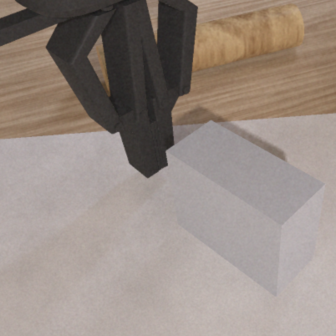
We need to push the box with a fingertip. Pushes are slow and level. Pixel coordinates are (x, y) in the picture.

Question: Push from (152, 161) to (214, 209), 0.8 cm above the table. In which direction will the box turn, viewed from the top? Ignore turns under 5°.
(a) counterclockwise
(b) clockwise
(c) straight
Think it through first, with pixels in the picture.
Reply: In the picture, it goes mostly right.
The center of mass is at (242, 206). Projected to the push's height, it's at (243, 230).
The push's line passes through the center of mass.
Pushing right, through the center of mass, slides it with almost no turn.
Answer: c
